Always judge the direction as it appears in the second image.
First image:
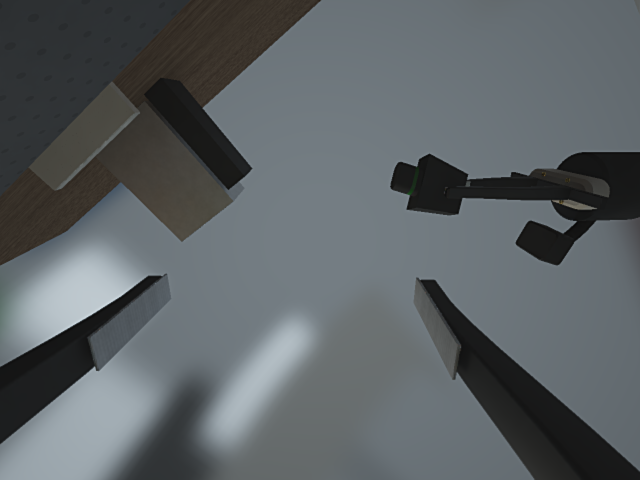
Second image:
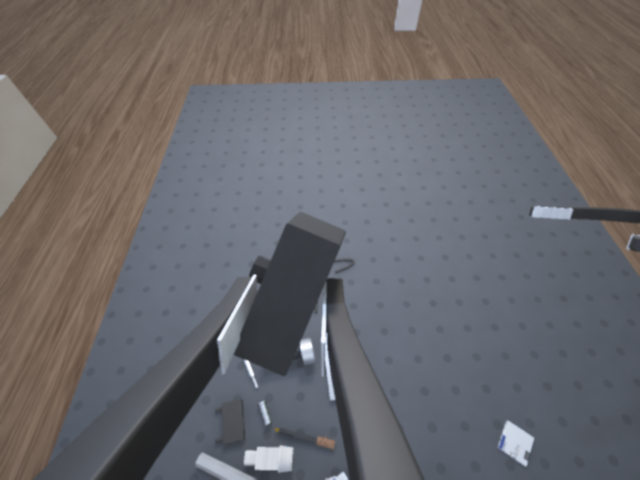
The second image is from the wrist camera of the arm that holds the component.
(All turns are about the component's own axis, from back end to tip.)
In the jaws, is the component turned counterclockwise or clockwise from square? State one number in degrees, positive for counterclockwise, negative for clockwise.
-22
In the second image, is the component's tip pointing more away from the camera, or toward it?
Away
